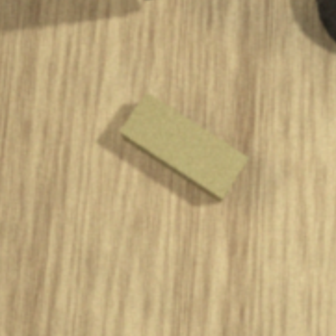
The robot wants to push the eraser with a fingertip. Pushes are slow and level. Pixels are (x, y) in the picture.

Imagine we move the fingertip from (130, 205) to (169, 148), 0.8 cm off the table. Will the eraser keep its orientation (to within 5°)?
No
